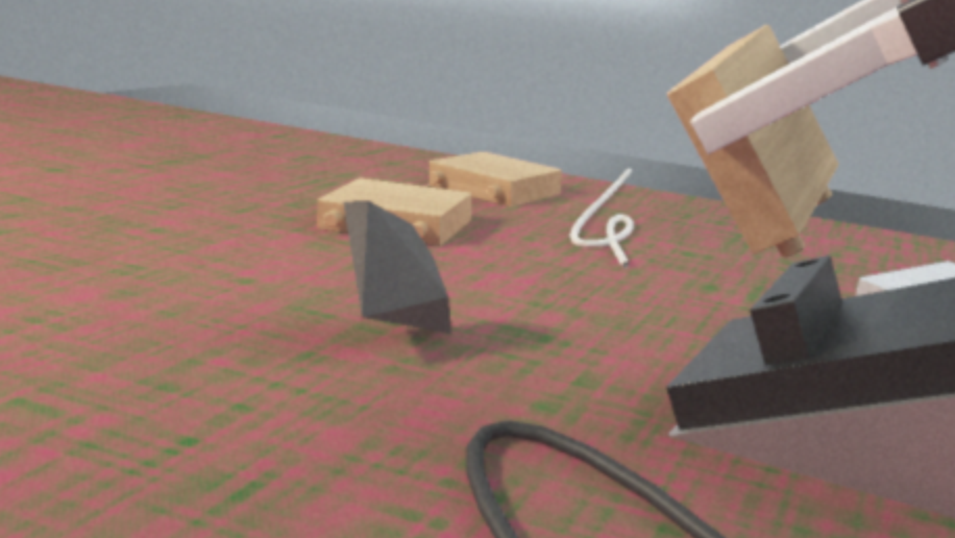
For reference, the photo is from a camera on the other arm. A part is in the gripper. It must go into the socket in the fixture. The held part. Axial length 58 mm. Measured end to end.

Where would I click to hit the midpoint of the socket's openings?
(792, 279)

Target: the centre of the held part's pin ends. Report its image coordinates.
(808, 224)

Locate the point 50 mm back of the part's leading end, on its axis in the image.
(734, 80)

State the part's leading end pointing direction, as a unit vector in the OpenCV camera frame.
[0.50, 0.83, 0.24]

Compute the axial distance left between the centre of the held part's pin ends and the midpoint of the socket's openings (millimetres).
15.7 mm

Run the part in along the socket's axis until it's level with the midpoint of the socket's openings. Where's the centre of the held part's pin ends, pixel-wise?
(821, 272)

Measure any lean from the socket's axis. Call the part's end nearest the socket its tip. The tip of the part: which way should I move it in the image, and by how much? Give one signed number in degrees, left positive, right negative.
12°

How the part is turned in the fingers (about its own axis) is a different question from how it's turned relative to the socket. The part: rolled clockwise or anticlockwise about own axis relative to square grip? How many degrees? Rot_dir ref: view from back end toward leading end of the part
Clockwise, 4 deg

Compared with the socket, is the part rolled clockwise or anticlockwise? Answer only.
Clockwise

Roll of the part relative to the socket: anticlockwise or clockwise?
Clockwise

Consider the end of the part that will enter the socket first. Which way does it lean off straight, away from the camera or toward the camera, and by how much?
Away from the camera, 6°

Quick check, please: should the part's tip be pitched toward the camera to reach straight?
Yes

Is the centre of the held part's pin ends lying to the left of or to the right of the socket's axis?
Right
